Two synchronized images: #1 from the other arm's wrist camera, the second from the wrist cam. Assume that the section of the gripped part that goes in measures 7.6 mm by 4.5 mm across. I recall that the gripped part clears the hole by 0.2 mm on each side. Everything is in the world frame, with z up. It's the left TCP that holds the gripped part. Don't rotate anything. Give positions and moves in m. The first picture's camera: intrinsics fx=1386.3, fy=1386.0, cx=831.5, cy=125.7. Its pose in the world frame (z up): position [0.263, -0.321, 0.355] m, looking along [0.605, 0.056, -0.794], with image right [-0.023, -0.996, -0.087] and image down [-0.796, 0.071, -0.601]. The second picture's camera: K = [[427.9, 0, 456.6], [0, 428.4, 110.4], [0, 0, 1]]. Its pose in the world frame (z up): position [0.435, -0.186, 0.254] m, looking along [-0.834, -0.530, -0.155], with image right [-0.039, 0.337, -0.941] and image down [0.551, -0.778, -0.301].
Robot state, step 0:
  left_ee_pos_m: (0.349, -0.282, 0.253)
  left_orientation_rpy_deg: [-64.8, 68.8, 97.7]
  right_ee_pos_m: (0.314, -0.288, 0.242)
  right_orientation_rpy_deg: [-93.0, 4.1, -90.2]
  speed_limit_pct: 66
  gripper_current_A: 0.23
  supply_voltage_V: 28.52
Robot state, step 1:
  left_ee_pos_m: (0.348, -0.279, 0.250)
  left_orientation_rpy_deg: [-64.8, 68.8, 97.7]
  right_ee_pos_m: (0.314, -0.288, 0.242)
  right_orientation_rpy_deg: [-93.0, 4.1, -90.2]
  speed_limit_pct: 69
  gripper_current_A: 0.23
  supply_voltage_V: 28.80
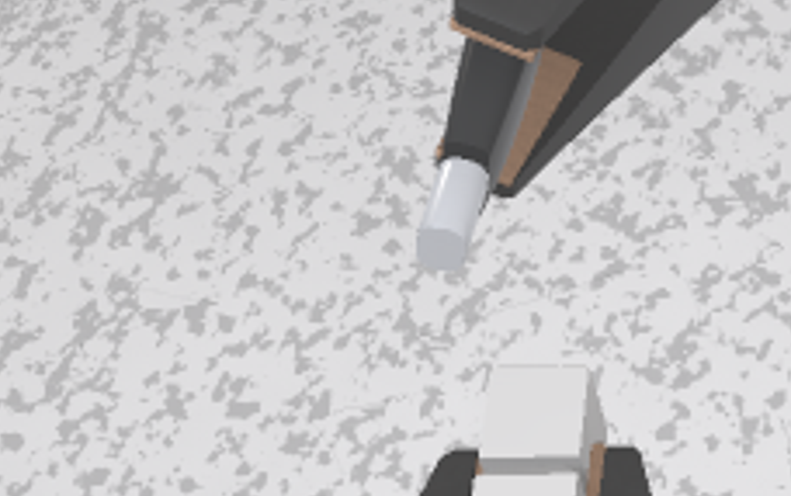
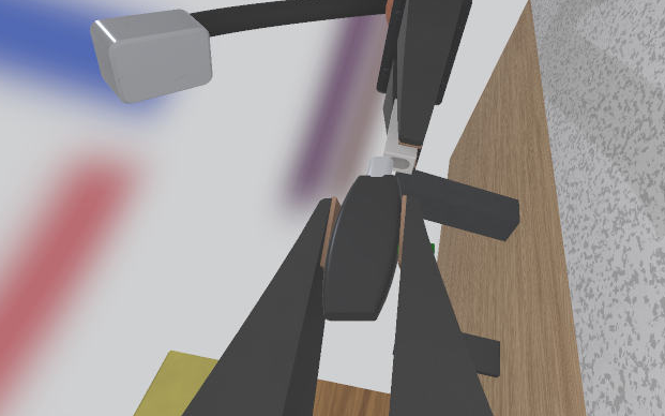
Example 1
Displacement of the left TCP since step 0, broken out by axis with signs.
(-0.001, 0.003, -0.003)

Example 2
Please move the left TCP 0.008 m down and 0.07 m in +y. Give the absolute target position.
(0.348, -0.209, 0.242)
